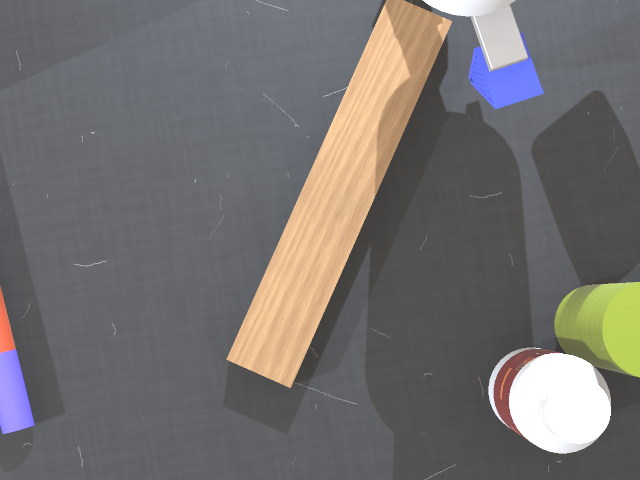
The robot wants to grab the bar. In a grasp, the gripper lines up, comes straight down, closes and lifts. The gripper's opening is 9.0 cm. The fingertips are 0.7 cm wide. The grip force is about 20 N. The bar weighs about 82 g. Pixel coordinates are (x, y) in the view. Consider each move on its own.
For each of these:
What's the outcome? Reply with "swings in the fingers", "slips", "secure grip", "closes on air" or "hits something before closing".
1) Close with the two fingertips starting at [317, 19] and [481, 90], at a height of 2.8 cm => closes on air
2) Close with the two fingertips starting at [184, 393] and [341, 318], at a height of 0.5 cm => slips
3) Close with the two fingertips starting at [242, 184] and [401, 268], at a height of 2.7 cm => closes on air
